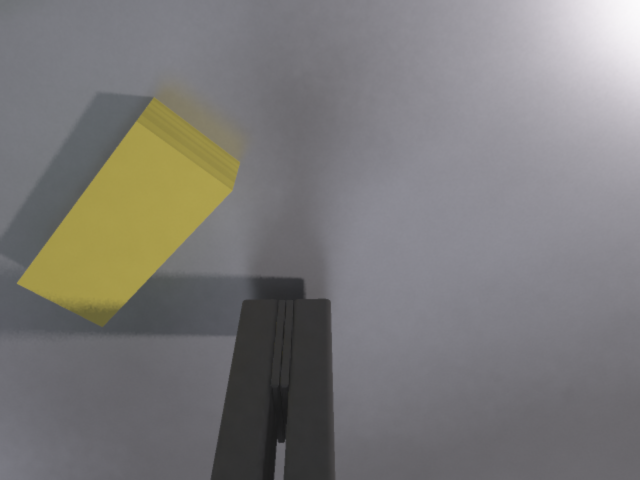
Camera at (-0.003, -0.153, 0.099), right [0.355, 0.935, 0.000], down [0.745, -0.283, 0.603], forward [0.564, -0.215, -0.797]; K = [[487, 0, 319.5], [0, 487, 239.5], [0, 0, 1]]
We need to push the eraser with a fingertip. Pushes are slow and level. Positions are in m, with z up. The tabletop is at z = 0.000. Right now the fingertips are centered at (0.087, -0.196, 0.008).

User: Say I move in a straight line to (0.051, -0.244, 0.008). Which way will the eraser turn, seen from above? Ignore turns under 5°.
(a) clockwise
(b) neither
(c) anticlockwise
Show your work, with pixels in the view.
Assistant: The push goes from (288, 329) to (57, 281).
In the view, it goes mostly left.
The center of mass is at (125, 224). Projected to the push's height, it's at (123, 228).
The push's line passes below the center of mass.
Pushing left, below the center of mass, turns it clockwise.
Answer: a

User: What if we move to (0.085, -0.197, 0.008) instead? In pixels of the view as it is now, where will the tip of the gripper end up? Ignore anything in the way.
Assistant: (284, 324)

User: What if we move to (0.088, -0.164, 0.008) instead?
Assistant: (407, 301)
